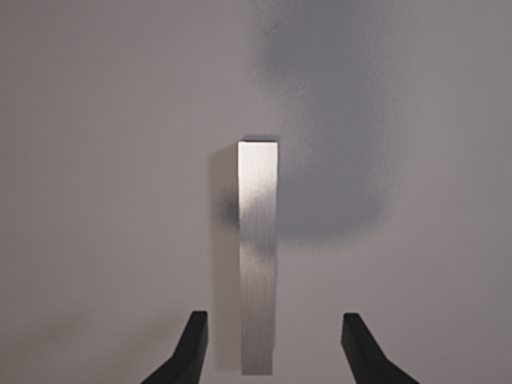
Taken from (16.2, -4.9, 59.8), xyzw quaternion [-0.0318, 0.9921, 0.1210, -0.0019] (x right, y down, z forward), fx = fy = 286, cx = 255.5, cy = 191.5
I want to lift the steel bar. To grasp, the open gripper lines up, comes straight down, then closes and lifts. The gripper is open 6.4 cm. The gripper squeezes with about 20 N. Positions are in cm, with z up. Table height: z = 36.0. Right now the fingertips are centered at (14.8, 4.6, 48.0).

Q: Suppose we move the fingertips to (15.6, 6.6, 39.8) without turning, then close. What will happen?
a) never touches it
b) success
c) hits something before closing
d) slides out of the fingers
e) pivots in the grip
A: a

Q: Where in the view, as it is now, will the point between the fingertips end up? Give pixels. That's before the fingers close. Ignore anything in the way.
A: (255, 274)

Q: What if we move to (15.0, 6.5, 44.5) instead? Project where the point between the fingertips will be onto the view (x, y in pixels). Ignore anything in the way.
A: (265, 313)

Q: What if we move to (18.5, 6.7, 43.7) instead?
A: (210, 305)

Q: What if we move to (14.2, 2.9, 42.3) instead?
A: (280, 244)

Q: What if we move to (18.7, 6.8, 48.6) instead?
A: (189, 369)

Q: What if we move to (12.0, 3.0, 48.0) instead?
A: (338, 301)

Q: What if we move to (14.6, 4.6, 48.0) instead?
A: (279, 328)
